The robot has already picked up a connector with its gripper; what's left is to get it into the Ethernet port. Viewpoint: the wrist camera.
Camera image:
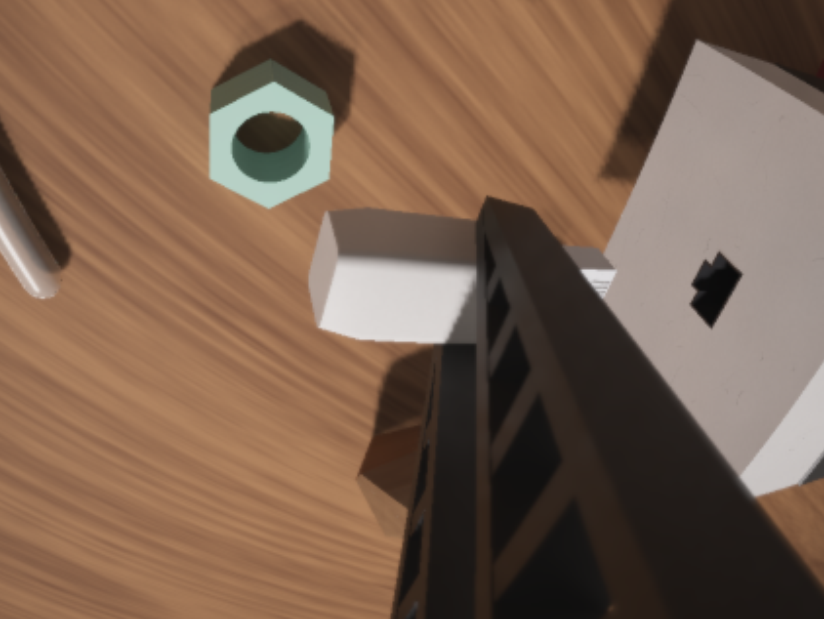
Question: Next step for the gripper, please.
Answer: It's lined up and straight, so push it straight in.
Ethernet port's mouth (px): (715, 290)
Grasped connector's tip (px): (594, 287)
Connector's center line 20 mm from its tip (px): (488, 282)
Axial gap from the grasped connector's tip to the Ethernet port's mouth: 29.0 mm
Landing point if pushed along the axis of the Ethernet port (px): (715, 290)
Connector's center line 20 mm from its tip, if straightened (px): (488, 281)
